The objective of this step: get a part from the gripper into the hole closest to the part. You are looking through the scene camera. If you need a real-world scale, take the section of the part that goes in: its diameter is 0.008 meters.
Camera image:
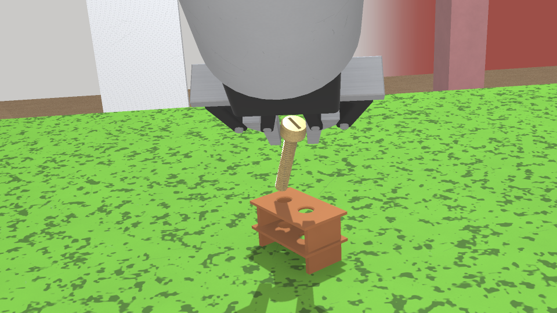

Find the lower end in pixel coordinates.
[281, 187]
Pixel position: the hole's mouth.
[284, 199]
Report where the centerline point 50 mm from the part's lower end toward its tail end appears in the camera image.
[293, 126]
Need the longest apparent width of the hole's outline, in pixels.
15 px
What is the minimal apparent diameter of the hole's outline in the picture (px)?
6 px
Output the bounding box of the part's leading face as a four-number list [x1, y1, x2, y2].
[275, 182, 287, 191]
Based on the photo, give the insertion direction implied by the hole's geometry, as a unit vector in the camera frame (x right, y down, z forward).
[0.05, 0.95, 0.32]
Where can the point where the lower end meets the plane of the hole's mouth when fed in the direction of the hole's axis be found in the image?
[281, 199]
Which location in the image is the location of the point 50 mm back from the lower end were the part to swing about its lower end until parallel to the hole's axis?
[276, 108]
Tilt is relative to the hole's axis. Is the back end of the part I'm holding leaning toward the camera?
Yes.
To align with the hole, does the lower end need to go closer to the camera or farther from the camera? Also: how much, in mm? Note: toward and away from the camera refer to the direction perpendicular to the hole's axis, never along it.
closer, 1 mm
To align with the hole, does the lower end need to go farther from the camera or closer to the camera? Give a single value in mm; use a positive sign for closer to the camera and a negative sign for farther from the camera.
+1
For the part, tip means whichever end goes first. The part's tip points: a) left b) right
a
